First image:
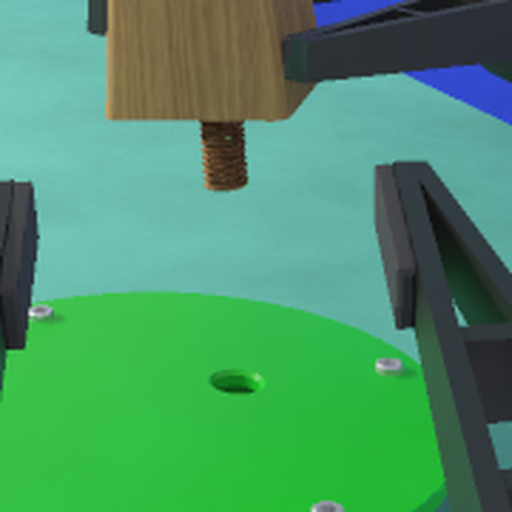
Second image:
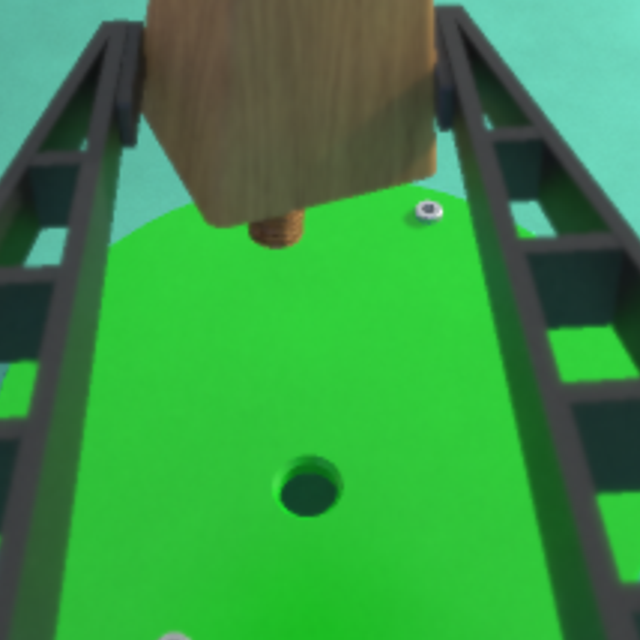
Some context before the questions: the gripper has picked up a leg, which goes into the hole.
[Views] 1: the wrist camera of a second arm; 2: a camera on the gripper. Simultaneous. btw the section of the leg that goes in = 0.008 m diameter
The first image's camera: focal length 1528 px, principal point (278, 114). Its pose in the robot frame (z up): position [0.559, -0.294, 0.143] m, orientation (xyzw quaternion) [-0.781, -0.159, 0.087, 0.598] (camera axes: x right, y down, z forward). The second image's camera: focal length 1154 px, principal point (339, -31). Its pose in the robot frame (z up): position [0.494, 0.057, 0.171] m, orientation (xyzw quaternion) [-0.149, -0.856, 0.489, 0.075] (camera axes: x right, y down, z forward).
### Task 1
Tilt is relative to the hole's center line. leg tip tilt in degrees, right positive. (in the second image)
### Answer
-5
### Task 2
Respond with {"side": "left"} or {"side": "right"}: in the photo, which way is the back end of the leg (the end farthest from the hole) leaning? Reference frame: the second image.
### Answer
{"side": "right"}
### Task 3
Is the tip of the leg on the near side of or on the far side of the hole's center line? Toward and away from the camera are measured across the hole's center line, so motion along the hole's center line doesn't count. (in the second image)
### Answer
far side
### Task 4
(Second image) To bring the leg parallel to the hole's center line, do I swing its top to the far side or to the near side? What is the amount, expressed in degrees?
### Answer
near side, 4°
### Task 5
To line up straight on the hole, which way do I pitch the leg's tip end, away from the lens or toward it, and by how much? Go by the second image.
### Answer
Away from the lens, 4°
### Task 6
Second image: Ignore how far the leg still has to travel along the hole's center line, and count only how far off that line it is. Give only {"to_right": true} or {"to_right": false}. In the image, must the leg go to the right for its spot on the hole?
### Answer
{"to_right": true}
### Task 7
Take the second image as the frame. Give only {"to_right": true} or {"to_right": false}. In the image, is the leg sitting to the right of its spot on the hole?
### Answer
{"to_right": false}
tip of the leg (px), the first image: (226, 185)
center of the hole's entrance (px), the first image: (236, 381)
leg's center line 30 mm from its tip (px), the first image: (213, 17)
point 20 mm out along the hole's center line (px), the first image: (242, 282)
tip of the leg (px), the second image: (275, 232)
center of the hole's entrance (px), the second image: (307, 486)
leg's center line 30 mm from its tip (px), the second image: (286, 43)
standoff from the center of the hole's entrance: 41.9 mm
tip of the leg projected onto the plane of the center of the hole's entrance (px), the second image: (287, 431)
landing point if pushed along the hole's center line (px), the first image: (216, 403)
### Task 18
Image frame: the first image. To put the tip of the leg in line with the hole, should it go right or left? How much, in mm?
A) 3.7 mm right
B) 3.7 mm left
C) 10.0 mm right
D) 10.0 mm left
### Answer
A
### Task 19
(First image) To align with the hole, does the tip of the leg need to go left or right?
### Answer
right
